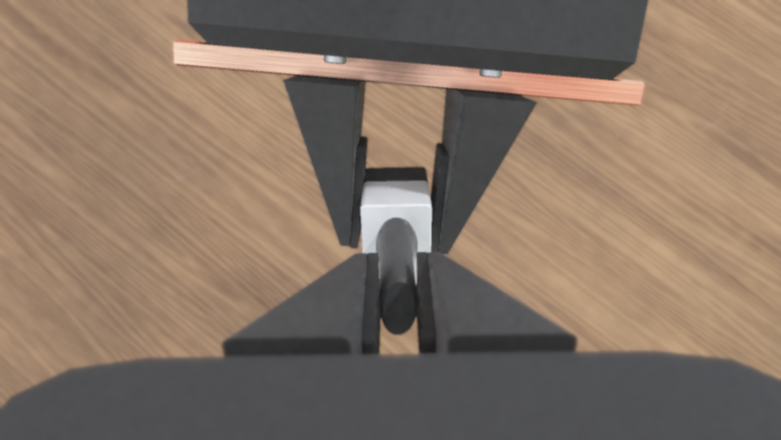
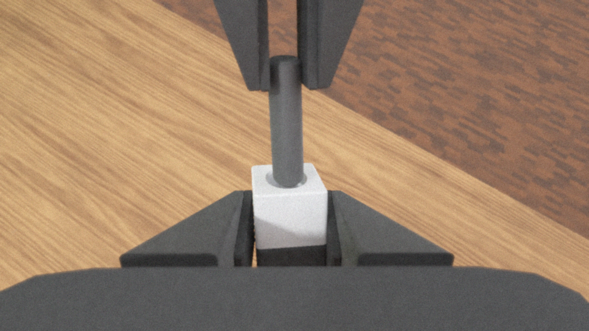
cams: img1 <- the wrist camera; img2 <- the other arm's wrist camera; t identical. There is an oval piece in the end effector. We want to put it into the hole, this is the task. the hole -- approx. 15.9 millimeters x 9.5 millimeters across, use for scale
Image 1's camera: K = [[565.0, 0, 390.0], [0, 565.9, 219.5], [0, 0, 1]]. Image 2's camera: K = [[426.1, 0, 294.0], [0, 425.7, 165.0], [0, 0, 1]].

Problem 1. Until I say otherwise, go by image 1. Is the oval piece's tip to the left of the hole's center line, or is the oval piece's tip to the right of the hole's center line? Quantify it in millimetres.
0 mm

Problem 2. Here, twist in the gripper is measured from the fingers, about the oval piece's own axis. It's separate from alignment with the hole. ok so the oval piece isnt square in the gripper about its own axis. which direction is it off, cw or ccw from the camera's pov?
cw

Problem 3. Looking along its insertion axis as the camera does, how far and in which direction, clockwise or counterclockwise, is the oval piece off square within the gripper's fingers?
It's 3° clockwise off square in the fingers.

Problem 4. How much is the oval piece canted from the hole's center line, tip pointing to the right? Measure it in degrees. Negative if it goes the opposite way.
-1

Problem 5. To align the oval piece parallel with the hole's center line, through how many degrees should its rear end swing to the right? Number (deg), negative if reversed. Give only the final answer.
-1

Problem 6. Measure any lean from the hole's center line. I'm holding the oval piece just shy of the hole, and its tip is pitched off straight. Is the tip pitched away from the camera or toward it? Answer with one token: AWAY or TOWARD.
AWAY

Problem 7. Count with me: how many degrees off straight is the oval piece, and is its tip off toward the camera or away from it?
4 degrees, away from the camera.

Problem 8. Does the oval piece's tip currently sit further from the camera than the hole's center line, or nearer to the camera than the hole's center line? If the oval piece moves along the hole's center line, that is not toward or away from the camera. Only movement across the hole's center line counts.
Nearer

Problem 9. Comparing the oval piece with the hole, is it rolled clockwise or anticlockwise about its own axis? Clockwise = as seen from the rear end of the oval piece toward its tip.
Clockwise

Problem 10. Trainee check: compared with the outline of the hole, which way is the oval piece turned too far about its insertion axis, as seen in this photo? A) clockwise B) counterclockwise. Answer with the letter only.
A

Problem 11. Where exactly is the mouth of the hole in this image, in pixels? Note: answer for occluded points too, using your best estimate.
(396, 246)

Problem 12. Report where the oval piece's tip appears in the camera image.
(395, 242)

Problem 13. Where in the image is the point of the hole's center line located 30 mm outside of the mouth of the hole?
(397, 323)

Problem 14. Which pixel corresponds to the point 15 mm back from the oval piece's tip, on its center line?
(396, 272)

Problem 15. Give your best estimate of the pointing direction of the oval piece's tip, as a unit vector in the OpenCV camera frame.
[-0.02, -0.42, 0.91]

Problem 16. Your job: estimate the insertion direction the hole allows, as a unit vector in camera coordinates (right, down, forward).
[0.00, -0.48, 0.88]

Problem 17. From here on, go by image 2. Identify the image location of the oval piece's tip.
(288, 177)

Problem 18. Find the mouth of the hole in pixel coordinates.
(286, 177)

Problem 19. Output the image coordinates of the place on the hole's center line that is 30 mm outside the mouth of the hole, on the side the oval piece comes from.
(283, 57)

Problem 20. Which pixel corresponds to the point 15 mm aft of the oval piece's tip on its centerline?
(286, 119)

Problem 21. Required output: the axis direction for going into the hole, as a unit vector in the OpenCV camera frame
[0.02, 0.95, 0.30]

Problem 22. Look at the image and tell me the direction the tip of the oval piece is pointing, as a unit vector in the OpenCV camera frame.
[0.03, 0.93, 0.36]

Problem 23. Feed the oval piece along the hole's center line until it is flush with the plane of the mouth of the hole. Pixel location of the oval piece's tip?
(288, 179)

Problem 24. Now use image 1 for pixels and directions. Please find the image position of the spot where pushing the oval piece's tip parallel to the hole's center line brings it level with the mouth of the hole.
(395, 241)

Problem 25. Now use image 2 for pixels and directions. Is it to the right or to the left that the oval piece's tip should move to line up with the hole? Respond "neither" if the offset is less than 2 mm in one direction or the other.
neither

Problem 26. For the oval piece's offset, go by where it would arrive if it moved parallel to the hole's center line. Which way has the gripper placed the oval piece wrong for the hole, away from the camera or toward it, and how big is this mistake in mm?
Toward the camera, 2 mm.

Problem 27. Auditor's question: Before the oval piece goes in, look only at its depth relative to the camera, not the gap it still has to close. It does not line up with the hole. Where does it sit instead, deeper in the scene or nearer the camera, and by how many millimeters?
Nearer the camera, 2 mm

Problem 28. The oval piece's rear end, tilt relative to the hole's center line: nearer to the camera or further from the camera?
Nearer
